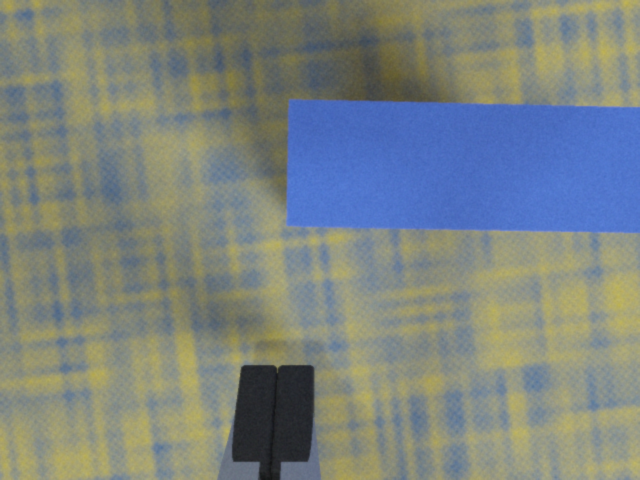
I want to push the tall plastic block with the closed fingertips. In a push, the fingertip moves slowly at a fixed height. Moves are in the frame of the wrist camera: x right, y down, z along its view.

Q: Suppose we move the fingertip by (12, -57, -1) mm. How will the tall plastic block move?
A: It slides, and turns clockwise by about 35° (seen from above).

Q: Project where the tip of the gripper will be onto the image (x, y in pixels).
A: (326, 156)

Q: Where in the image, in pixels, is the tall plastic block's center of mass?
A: (430, 185)
